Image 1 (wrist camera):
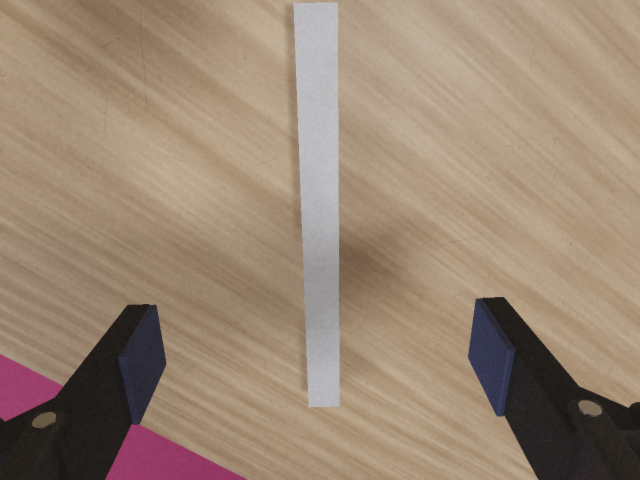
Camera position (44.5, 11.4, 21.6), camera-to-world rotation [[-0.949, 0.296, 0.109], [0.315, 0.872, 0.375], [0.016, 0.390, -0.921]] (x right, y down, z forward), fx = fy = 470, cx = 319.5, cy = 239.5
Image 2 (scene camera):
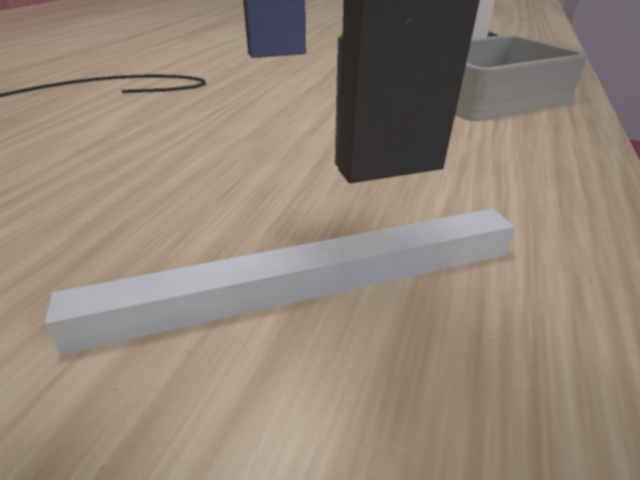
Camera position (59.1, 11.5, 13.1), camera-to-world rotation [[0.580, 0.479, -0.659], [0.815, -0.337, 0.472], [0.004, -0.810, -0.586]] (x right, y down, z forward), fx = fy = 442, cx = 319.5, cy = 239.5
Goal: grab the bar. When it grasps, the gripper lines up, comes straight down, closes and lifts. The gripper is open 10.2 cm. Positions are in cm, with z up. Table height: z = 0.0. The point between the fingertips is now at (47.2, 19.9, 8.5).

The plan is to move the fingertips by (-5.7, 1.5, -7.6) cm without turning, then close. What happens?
A finger hits the bar on the way in.
